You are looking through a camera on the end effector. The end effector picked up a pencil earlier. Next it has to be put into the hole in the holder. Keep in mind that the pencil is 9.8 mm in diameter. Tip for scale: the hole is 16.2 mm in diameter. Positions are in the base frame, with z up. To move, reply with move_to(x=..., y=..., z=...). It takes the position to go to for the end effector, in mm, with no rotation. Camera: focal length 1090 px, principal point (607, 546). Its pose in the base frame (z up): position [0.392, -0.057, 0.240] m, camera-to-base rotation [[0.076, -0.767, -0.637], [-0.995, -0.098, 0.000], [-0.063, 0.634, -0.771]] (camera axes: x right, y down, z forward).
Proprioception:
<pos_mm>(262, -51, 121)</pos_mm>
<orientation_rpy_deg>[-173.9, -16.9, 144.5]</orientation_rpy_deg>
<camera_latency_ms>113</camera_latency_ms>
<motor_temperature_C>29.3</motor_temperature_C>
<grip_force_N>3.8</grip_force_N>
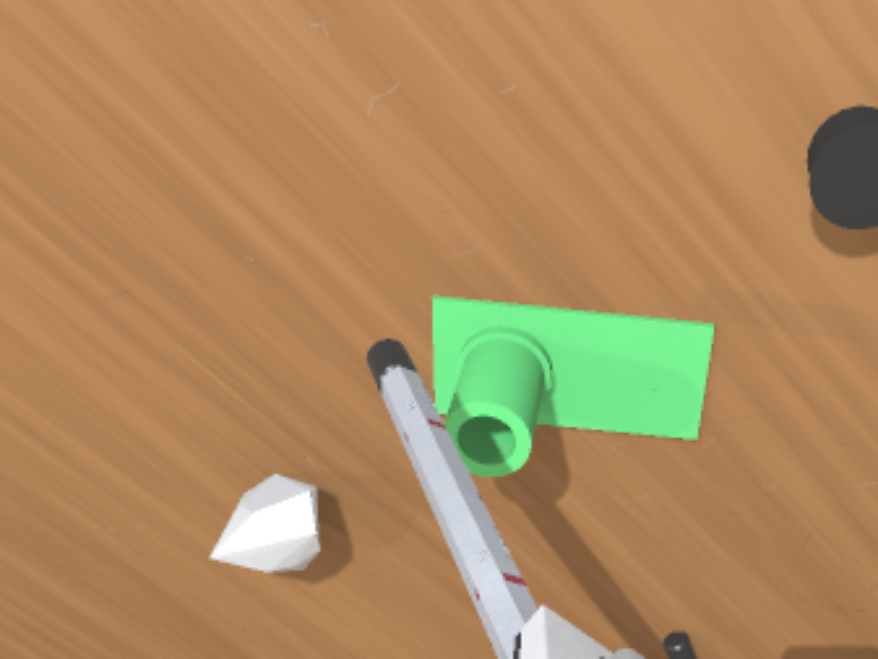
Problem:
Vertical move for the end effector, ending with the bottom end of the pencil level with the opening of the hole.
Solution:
move_to(x=262, y=-51, z=99)
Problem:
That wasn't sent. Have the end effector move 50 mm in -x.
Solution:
move_to(x=212, y=-51, z=121)
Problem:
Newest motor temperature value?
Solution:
29.3 C
